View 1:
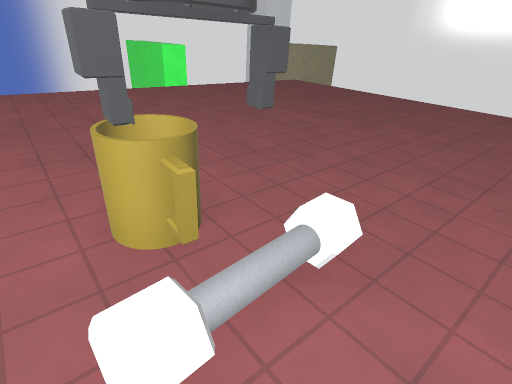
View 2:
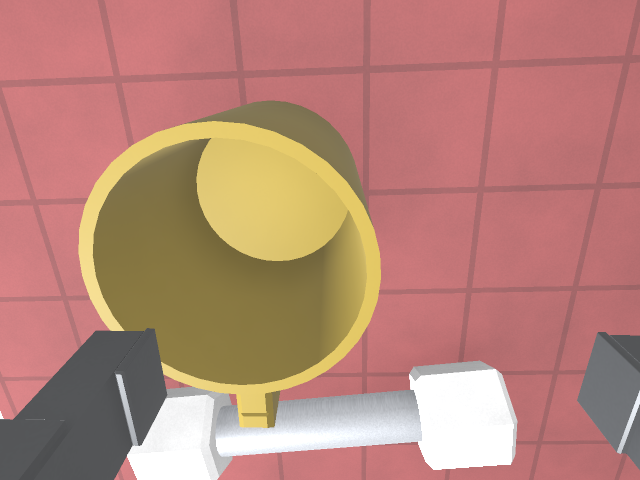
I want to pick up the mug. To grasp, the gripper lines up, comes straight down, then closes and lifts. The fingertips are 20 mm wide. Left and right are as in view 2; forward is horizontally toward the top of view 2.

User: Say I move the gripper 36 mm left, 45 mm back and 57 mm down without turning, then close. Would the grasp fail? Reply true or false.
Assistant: false

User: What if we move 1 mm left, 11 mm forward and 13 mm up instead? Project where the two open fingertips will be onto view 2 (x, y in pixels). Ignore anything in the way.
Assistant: (124, 360) and (630, 365)

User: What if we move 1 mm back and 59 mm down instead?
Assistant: (222, 263) and (492, 264)
